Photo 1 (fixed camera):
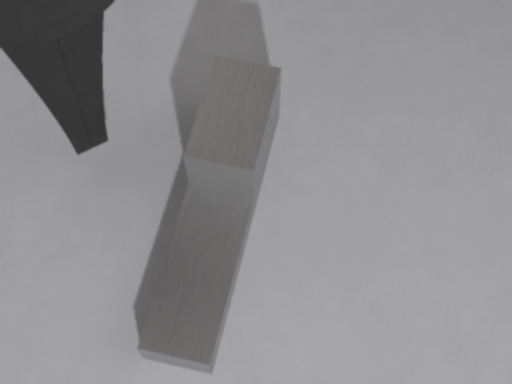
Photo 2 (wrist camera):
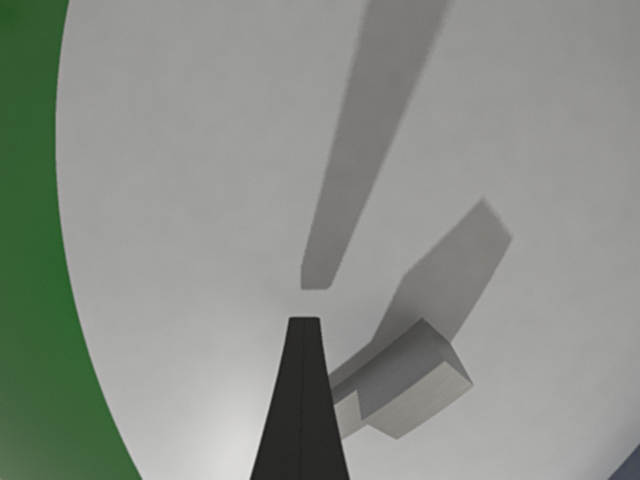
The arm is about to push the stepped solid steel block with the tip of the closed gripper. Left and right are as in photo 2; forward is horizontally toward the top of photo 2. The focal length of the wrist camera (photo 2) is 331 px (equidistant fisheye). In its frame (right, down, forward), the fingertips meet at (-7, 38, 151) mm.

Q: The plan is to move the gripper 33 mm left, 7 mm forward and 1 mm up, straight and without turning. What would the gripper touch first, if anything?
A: Nothing

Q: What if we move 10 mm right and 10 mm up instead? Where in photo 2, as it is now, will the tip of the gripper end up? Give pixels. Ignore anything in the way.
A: (326, 334)
